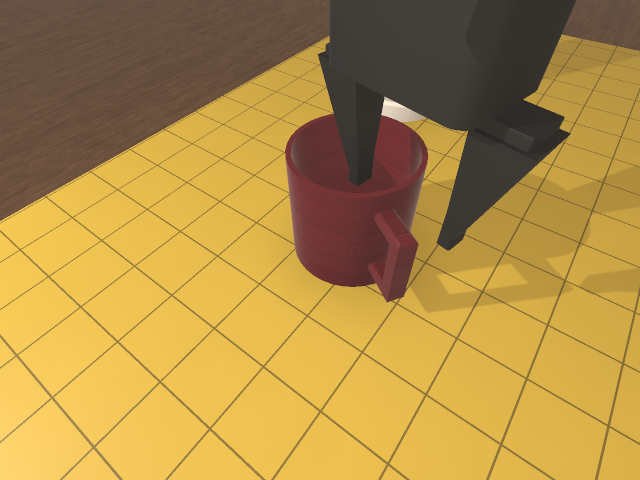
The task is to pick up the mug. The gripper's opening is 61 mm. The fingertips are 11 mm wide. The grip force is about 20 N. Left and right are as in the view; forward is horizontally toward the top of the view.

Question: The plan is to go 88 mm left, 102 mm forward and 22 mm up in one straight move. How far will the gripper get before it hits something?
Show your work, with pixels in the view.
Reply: Path of the gripper's tip: [401, 207] to [264, 90]
Height above the table: 68 mm to 90 mm
After 30 mm, a finger hits the mug at [409, 184].
Answer: About 30 mm
